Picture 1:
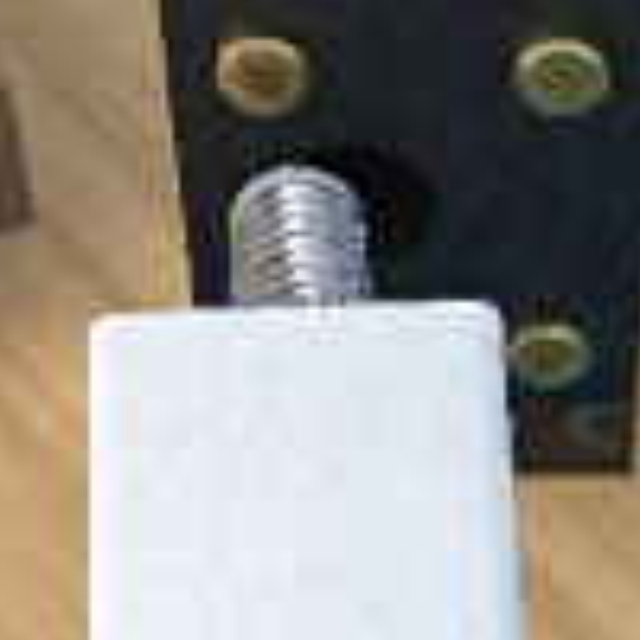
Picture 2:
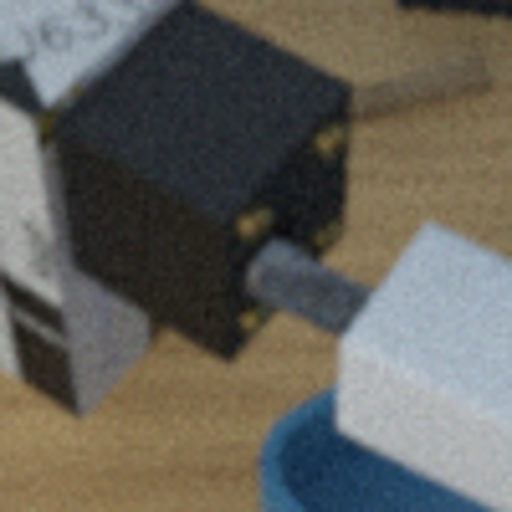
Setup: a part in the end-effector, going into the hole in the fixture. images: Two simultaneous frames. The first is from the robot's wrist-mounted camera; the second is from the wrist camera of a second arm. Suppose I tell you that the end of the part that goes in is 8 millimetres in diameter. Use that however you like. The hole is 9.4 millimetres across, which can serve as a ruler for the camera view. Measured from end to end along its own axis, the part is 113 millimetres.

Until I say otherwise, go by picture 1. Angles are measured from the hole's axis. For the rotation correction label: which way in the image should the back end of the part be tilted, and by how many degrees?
Left, 4°
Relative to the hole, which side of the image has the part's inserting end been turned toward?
Left
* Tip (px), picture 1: (296, 217)
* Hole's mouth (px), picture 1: (357, 207)
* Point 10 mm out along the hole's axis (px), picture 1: (353, 336)
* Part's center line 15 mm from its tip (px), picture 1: (303, 415)
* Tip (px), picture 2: (263, 266)
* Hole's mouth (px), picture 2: (274, 244)
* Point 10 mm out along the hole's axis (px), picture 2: (338, 281)
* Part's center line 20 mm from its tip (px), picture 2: (399, 335)
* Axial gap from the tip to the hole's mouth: 1 mm
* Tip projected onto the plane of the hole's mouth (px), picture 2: (258, 263)
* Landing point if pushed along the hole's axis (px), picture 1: (296, 206)
